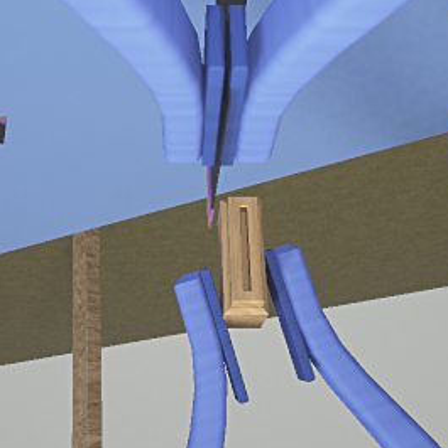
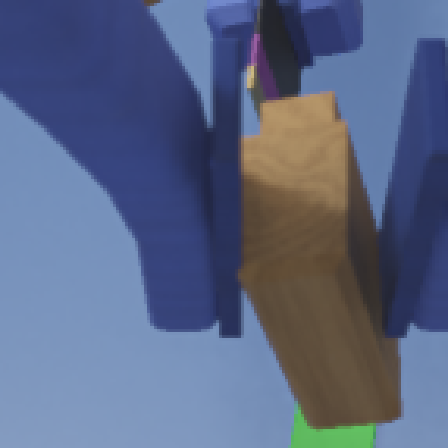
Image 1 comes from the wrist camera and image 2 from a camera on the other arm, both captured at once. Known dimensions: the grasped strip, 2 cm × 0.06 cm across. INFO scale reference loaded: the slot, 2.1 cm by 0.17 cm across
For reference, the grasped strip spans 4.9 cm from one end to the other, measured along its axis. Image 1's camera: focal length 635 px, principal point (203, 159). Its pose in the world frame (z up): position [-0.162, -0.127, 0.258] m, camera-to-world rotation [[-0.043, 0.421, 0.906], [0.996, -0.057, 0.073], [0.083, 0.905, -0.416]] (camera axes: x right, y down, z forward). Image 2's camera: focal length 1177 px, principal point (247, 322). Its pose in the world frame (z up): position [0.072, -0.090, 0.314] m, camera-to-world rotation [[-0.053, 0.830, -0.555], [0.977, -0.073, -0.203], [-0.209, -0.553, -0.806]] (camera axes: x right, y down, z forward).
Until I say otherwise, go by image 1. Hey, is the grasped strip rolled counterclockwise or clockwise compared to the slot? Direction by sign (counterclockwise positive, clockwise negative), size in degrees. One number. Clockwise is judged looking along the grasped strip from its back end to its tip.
0

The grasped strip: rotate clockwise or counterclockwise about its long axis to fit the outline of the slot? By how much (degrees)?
0°
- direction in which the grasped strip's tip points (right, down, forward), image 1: [-0.05, 0.48, 0.87]

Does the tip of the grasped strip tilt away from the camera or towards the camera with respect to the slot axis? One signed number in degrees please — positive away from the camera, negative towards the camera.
-3

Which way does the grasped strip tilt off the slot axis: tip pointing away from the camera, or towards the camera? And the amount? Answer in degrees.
3° towards
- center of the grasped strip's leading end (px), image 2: (270, 146)
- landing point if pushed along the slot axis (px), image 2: (265, 241)
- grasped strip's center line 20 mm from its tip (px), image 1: (214, 142)
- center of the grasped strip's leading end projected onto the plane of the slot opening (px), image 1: (206, 212)
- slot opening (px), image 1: (245, 246)
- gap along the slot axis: 15.6 mm
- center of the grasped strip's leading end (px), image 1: (208, 187)
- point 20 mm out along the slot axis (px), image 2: (327, 57)
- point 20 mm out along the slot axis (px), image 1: (254, 217)
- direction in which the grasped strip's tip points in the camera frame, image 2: [-0.09, 0.79, -0.61]

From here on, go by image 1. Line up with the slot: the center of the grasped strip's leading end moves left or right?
right

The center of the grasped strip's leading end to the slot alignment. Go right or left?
right
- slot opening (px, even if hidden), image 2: (326, 180)

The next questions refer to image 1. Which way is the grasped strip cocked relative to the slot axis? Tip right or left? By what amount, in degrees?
1° left
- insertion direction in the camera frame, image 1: [-0.03, 0.44, 0.90]

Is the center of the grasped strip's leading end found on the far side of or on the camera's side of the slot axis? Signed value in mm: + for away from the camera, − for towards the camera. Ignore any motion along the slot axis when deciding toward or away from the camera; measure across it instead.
6.9

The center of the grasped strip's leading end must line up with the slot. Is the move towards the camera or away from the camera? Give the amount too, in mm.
6.9 mm towards
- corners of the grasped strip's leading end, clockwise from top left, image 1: (205, 150), (208, 150), (210, 227), (207, 227)
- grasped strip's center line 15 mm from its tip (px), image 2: (278, 68)

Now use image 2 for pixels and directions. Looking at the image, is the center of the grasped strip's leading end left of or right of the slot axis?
left

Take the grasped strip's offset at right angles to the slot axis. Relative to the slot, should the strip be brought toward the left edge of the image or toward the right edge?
It should be brought toward the right edge.
